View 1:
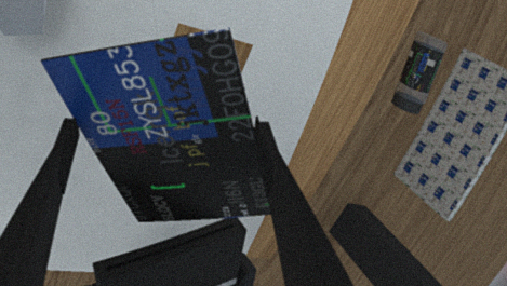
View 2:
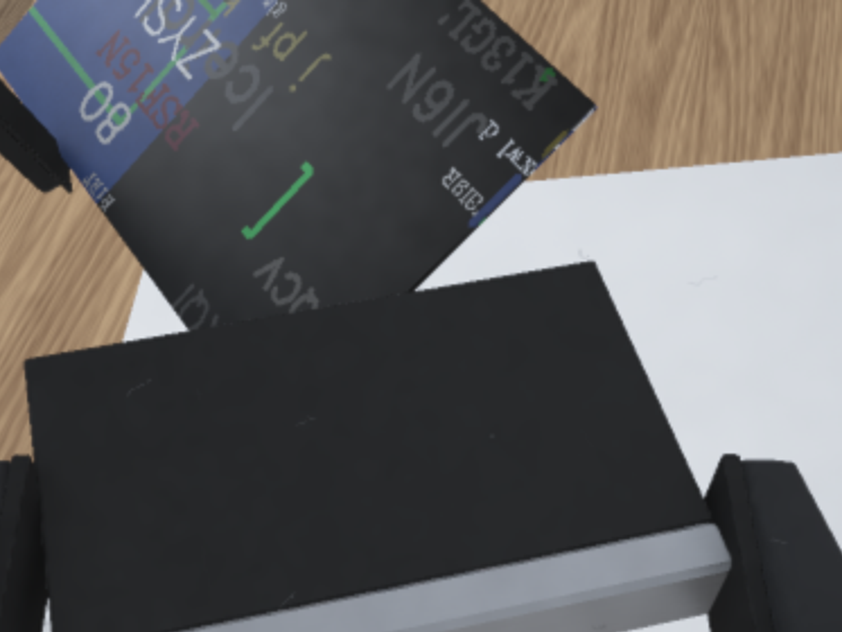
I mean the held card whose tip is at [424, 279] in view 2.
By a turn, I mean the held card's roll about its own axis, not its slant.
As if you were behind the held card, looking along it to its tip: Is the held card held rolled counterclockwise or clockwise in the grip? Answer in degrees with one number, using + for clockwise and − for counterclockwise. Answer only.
7
